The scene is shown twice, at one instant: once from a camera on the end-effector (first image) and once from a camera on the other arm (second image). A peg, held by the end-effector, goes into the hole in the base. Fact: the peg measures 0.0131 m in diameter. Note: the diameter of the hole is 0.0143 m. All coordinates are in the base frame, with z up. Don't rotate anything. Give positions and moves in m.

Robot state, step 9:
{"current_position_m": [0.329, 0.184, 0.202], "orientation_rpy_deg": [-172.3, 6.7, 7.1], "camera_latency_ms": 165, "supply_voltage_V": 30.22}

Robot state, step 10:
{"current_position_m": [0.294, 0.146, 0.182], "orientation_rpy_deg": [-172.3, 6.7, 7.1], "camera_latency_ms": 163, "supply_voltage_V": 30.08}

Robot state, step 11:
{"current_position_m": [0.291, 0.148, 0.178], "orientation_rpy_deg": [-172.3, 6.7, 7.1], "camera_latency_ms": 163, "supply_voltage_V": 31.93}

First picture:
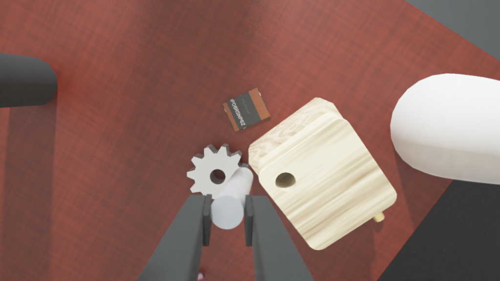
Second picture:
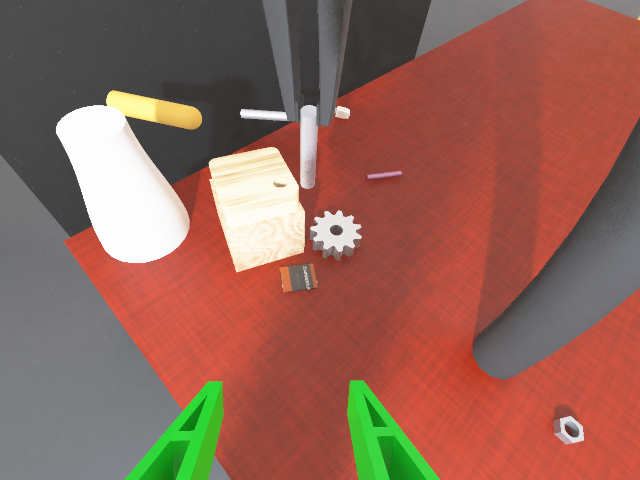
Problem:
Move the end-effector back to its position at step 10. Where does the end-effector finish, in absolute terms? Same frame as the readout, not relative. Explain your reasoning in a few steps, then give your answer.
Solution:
Now at [0.291, 0.148, 0.178]
Move by [0.003, -0.002, 0.004]
x: 0.291 + 0.003 = 0.294
y: 0.148 - 0.002 = 0.146
z: 0.178 + 0.004 = 0.182
So: [0.294, 0.146, 0.182]

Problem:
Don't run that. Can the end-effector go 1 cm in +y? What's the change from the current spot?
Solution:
[0.000, 0.010, 0.000]
